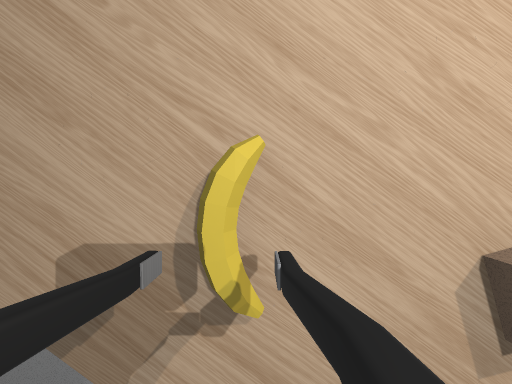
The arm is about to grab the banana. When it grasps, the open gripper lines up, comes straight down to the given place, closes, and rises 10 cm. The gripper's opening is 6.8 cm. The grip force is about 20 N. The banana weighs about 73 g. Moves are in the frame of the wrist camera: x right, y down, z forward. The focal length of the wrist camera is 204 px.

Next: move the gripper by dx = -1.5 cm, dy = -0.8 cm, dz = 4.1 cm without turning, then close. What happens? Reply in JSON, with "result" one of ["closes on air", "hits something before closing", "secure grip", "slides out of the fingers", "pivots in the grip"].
{"result": "secure grip"}
